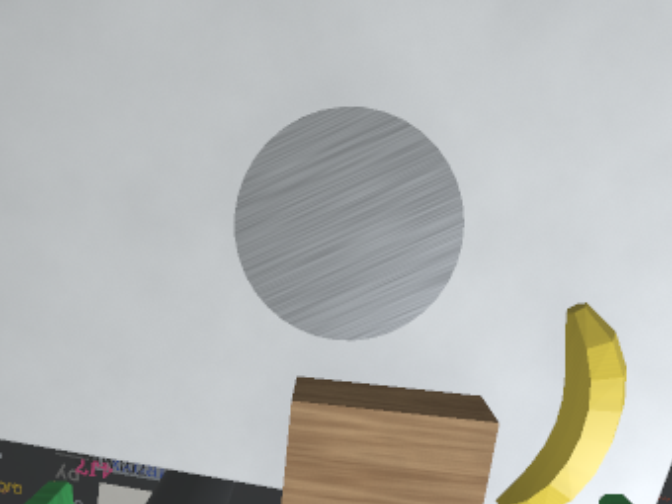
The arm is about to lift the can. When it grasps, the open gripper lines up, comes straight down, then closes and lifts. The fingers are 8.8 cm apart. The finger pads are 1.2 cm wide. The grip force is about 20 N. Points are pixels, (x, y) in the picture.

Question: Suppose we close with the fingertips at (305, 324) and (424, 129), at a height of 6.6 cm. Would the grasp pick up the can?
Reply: Yes.
